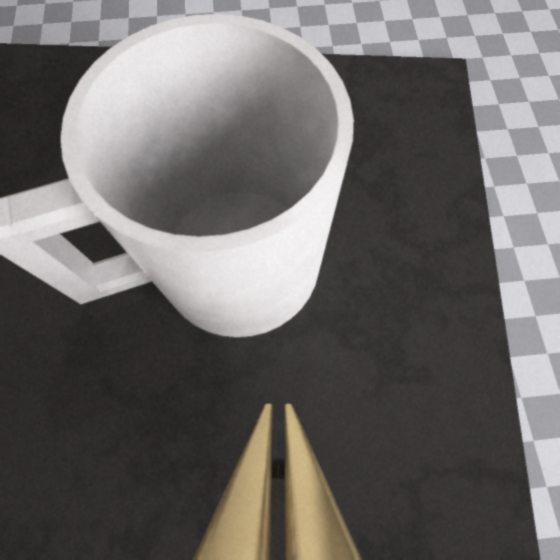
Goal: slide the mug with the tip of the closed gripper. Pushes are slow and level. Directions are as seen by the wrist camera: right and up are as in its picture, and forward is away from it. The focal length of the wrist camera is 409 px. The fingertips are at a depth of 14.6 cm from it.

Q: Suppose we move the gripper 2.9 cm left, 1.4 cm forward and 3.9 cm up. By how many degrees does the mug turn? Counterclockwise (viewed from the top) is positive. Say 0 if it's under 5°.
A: -12
